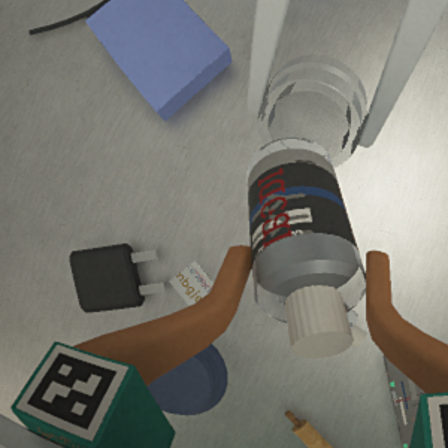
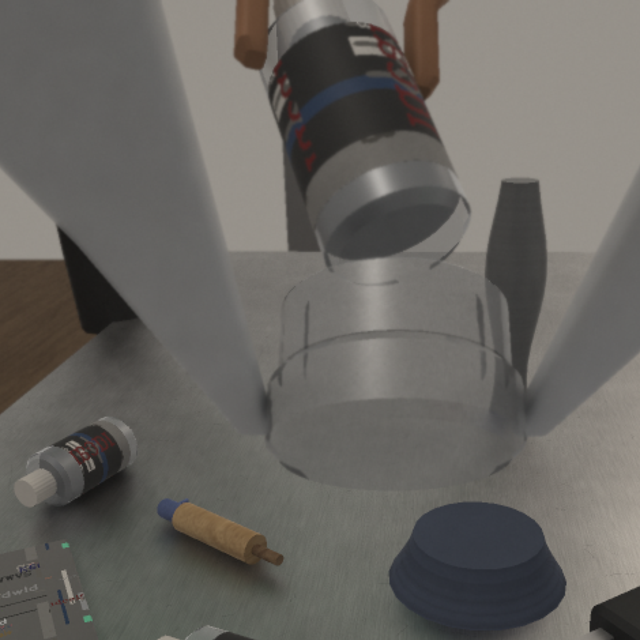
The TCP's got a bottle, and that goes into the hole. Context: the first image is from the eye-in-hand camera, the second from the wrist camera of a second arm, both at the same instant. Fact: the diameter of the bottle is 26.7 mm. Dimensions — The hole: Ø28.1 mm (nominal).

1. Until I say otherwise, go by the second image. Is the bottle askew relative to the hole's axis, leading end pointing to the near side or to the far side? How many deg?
2° to the near side

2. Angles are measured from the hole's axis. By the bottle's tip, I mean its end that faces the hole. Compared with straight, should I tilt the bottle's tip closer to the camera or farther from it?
Farther from the camera.

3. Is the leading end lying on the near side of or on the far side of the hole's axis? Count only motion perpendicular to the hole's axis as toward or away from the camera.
Far side

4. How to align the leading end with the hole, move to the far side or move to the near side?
Near side

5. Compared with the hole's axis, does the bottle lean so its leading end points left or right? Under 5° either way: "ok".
Right

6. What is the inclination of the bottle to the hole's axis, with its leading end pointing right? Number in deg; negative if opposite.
18

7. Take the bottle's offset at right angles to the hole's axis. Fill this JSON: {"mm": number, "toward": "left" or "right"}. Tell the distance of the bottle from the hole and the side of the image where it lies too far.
{"mm": 1.5, "toward": "right"}

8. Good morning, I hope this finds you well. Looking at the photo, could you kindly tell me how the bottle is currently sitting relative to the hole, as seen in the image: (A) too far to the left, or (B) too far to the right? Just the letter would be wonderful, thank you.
B
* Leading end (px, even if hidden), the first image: (289, 168)
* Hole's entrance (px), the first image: (308, 129)
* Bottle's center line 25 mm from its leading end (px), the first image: (299, 226)
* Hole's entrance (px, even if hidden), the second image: (393, 314)
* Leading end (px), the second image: (401, 247)
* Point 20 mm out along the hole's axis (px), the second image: (392, 207)
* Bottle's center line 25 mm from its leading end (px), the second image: (358, 137)
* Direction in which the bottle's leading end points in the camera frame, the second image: [0.30, 0.87, -0.38]
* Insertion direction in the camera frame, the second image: [0.00, 0.93, -0.36]
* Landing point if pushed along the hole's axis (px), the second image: (403, 332)
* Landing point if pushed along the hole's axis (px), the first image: (298, 142)

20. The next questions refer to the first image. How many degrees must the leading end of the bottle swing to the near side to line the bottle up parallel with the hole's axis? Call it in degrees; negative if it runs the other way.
-2

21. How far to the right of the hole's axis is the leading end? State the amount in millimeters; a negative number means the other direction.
-1.5

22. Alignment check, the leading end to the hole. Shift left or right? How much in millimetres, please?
1.5 mm right

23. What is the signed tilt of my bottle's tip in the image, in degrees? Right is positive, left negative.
-18°

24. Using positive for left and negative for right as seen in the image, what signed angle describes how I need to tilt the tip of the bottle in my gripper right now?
-18°
